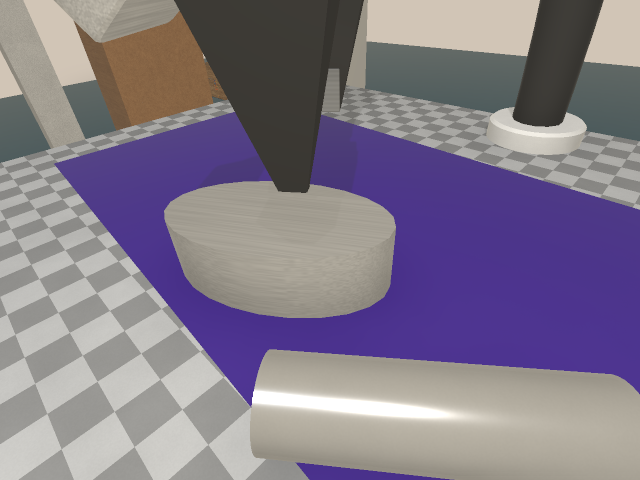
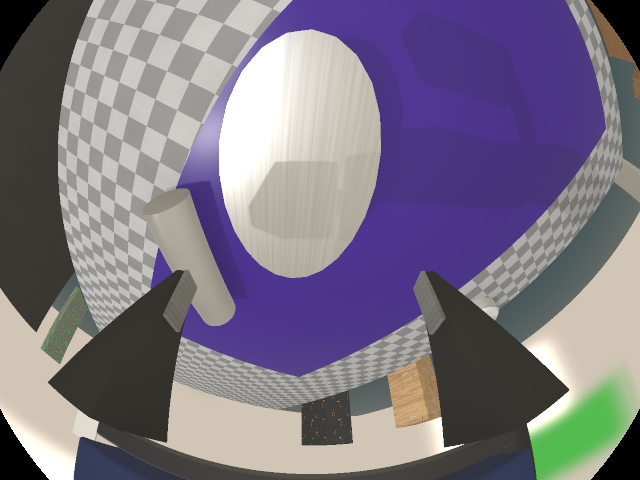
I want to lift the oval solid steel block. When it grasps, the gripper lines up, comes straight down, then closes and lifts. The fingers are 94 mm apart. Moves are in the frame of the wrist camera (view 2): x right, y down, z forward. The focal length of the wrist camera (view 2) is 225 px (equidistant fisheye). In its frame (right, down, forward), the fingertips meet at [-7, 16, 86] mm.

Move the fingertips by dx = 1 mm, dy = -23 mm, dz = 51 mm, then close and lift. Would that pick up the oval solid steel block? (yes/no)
no

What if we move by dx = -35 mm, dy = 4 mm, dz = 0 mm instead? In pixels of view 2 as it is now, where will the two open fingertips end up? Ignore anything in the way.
[139, 281] and [333, 291]

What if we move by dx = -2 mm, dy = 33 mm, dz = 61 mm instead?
[240, 310] and [375, 310]
